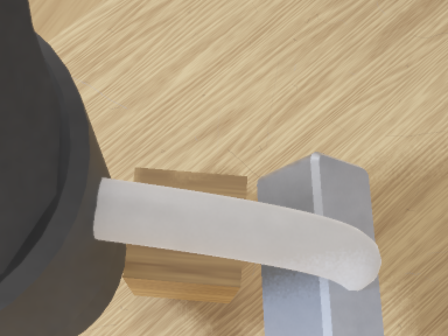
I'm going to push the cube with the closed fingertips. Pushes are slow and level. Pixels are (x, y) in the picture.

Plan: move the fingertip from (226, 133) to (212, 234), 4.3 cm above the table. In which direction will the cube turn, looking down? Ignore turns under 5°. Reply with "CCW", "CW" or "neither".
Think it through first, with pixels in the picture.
In the picture, it goes mostly down.
The center of mass is at (185, 241). Projected to the push's height, it's at (186, 233).
The push's line passes right of the center of mass.
Pushing down, right of the center of mass, turns it clockwise.
Answer: CW
